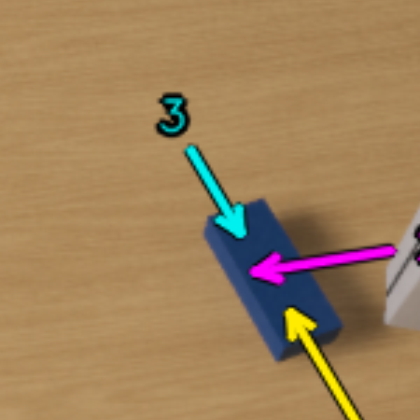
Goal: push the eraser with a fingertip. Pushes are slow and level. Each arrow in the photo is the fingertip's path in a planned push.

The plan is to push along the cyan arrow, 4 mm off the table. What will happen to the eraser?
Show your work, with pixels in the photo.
The push goes from (190, 150) to (240, 232).
In the photo, it goes mostly down.
The center of mass is at (270, 278).
The push's line passes through the center of mass.
Pushing down, through the center of mass, slides it with almost no turn.
Answer: It slides along with almost no turn.
